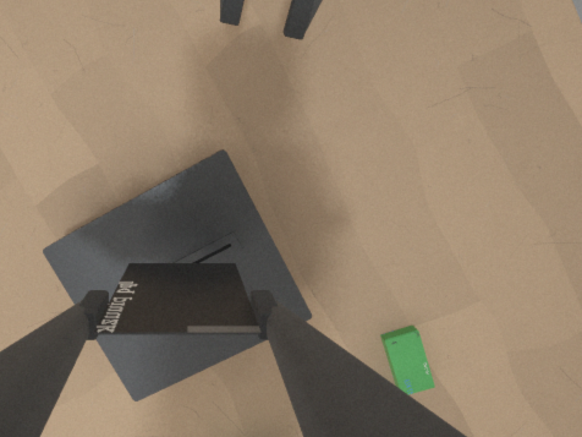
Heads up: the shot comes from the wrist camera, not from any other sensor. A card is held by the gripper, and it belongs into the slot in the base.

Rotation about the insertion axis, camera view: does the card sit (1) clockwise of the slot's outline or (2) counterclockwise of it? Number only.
1
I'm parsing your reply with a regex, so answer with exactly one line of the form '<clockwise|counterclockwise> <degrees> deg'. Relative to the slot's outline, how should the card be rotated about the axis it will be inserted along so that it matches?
counterclockwise 28.7 deg
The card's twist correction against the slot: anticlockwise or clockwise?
The twist correction is anticlockwise.
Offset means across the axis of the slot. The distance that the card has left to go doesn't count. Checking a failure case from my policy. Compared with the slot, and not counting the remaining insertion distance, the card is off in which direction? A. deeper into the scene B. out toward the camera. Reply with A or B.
B
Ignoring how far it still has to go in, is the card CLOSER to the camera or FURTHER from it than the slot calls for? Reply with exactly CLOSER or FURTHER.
CLOSER
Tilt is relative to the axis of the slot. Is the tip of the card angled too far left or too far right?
Too far left
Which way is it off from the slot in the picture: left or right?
Left
